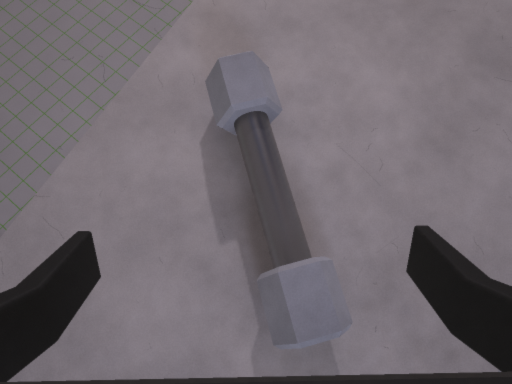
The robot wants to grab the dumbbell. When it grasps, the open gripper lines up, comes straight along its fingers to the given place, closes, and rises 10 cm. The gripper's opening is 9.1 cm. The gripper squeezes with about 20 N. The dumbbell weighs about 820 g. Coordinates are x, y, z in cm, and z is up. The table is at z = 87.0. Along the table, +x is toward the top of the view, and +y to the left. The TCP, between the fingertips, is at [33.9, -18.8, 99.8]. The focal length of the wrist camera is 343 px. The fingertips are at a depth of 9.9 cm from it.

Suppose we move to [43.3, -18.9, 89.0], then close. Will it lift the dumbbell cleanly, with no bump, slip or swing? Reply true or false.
false
